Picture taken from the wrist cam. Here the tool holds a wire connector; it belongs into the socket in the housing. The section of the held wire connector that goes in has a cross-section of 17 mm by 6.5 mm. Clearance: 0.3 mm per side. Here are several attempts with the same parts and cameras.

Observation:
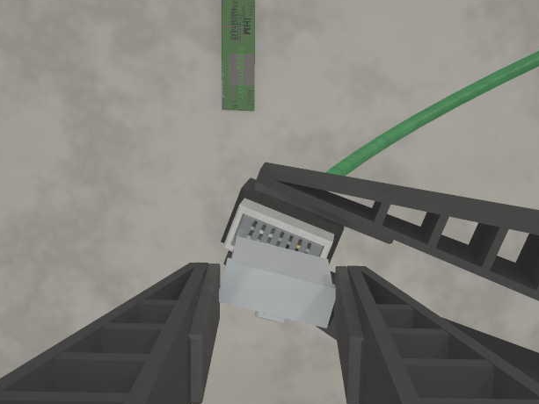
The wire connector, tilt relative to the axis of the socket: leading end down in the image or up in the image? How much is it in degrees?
3 degrees up
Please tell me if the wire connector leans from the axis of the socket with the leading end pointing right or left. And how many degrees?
5 degrees left
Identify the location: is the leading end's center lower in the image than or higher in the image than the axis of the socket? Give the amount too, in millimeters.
0 mm
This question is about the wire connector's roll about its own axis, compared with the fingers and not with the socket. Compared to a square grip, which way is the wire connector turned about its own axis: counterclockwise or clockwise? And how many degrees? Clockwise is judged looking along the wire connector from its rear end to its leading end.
13 degrees clockwise
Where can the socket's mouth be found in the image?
(277, 245)
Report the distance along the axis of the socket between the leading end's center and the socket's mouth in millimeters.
Hard to tell when looking along the axis: probably 12 to 30 mm. A look from the side would help.

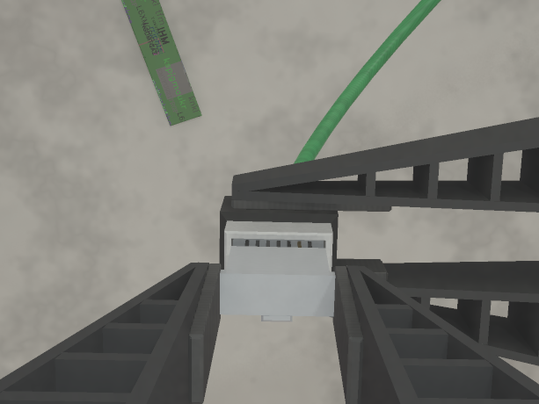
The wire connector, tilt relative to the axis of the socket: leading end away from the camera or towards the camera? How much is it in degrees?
0 degrees
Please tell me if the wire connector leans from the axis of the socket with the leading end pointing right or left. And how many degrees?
0 degrees
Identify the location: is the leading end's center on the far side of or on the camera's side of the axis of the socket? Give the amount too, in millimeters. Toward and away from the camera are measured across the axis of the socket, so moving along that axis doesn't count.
0 mm
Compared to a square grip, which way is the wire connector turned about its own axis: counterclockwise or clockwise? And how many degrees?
0 degrees
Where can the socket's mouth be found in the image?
(278, 257)
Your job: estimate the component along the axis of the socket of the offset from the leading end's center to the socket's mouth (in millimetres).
4

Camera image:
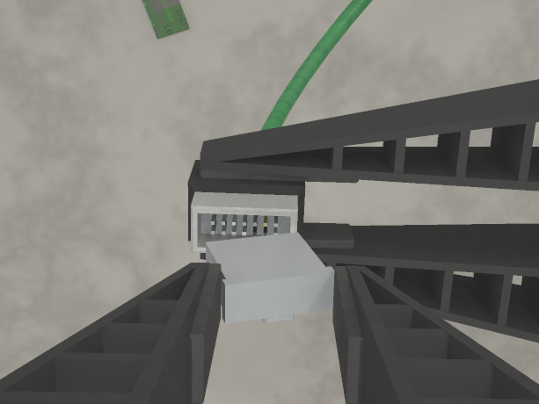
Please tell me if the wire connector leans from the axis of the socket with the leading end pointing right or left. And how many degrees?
18 degrees left
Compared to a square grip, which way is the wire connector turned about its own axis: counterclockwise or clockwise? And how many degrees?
0 degrees
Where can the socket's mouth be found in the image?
(243, 231)
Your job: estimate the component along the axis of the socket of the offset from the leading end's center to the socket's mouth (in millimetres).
9

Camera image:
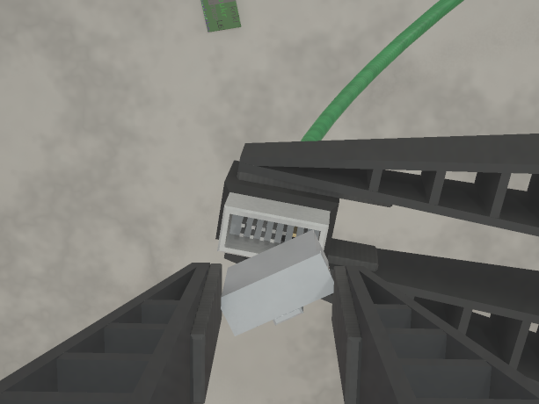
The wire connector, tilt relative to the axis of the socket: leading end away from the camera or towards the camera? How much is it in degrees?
8 degrees away
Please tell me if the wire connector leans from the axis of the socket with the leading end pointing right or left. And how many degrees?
3 degrees left
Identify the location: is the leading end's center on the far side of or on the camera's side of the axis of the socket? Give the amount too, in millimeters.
1 mm to the far side
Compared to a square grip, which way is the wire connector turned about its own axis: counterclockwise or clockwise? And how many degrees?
26 degrees counterclockwise
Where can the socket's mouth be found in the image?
(272, 239)
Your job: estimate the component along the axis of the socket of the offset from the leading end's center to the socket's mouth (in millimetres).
9
